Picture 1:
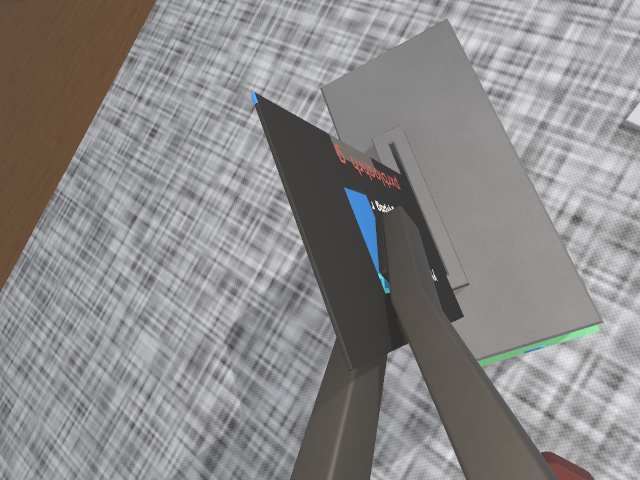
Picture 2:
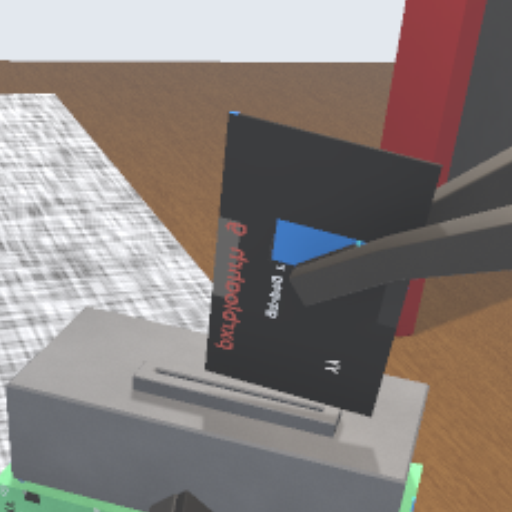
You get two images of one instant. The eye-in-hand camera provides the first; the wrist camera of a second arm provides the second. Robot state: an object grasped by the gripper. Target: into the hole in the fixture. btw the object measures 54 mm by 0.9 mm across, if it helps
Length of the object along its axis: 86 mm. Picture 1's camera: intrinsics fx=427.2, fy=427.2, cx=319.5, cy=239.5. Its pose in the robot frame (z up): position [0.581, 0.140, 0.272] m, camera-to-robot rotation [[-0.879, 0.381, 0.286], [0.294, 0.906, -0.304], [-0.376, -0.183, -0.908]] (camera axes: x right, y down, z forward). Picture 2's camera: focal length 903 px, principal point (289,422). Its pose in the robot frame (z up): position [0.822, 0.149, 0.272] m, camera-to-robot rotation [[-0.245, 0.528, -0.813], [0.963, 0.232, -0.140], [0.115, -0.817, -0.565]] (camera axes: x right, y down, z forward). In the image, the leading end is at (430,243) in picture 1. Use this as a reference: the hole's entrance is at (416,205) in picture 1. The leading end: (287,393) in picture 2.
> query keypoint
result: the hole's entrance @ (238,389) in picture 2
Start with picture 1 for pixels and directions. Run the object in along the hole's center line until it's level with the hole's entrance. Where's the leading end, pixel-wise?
(432,244)
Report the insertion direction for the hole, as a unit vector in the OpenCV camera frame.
[0.38, 0.18, 0.91]
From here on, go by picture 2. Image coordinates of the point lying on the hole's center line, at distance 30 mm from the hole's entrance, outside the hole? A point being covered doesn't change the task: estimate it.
(246,304)
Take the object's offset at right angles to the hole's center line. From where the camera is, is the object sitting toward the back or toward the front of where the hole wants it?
front
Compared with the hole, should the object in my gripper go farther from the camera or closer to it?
It should go farther from the camera.
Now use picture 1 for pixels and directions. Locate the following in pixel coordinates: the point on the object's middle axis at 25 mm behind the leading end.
(408,239)
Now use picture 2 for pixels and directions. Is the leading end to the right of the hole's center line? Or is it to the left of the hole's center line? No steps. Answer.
Right
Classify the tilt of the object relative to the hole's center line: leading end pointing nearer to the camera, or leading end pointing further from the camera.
Further
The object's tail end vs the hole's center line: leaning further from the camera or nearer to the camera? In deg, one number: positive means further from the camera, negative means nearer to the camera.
-10
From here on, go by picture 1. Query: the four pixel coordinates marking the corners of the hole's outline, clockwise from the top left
(388,145), (393,143), (446,272), (441,274)
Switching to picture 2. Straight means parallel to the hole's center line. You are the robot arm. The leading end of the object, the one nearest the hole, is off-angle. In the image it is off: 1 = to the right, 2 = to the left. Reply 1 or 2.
2
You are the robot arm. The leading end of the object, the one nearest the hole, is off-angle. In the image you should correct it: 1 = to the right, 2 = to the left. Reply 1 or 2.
1
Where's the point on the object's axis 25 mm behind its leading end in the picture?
(299,331)
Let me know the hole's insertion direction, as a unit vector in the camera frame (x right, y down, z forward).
[-0.11, 0.82, 0.56]
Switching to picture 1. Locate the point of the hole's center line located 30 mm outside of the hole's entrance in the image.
(399,180)
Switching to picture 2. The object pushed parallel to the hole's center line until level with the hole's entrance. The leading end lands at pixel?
(286,400)
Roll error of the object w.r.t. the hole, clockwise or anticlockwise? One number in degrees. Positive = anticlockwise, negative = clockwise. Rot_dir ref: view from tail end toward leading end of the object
1
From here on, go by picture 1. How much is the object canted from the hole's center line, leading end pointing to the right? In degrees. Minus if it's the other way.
8
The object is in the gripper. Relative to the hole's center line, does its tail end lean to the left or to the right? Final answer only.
Left
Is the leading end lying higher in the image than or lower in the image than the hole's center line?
Lower
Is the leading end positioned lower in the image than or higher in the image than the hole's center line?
Lower
